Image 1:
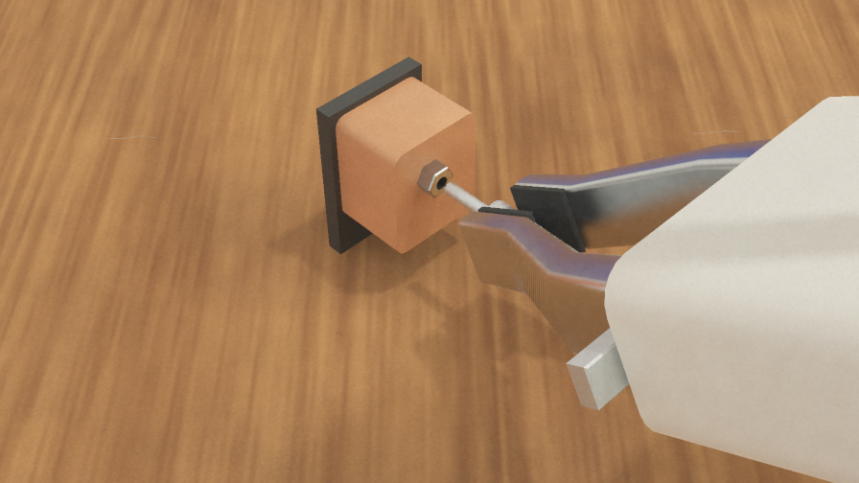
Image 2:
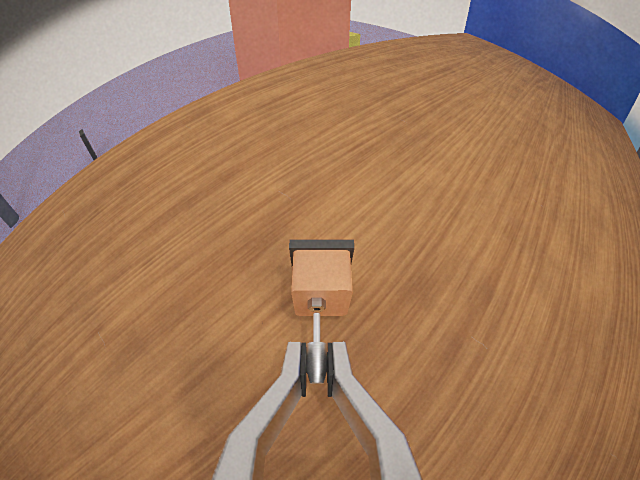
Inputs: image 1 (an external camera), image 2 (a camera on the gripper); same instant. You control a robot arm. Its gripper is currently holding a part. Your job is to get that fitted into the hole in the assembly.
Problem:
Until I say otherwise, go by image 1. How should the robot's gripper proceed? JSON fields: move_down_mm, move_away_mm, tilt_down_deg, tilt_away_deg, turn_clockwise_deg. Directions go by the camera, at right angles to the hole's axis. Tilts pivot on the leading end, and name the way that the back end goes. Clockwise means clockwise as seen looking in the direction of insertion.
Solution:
{"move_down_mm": 0.0, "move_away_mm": -0.1, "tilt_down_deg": 0, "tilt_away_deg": 0, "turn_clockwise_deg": 0}
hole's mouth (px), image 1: (441, 183)
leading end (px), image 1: (447, 187)
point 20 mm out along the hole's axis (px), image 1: (491, 216)
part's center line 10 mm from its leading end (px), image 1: (472, 203)
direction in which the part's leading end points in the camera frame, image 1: [-0.69, -0.49, 0.52]
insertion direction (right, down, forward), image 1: [-0.69, -0.49, 0.52]
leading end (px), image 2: (316, 313)
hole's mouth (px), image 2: (316, 309)
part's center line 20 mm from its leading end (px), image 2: (316, 348)
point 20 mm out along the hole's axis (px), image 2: (316, 343)
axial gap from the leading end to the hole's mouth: 2.4 mm
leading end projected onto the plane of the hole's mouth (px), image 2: (316, 309)
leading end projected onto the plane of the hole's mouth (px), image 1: (441, 183)
